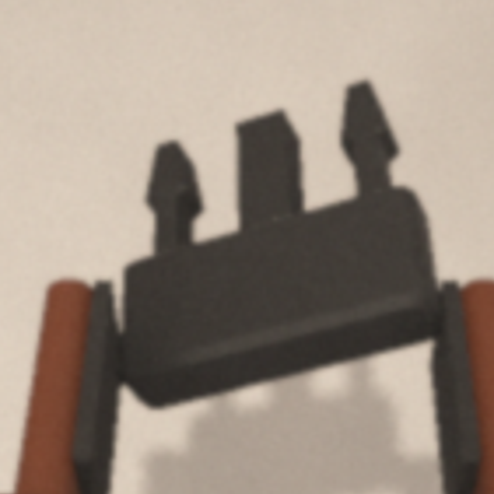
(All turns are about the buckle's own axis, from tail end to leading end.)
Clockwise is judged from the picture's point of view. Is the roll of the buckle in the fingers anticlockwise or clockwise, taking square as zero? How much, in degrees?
Anticlockwise, 22 deg
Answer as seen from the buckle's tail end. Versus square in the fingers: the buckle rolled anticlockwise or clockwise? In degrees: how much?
Anticlockwise, 22 deg
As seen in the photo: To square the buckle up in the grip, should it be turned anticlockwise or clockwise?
Clockwise
